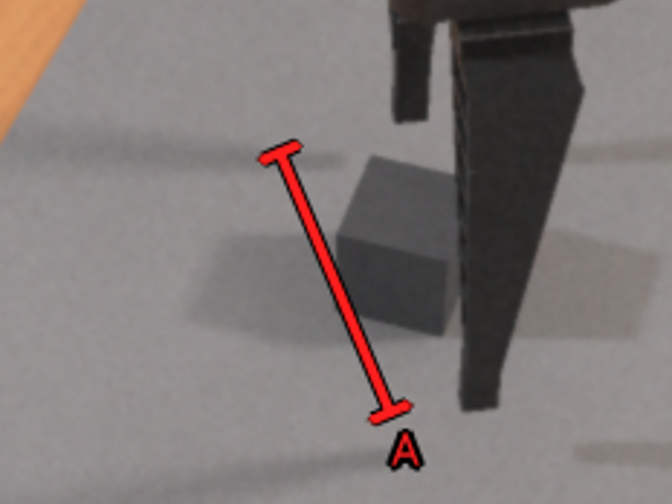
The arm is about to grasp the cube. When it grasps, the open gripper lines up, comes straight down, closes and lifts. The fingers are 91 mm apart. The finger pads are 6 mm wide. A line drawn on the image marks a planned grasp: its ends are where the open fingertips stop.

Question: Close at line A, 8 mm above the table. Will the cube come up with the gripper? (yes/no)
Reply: no
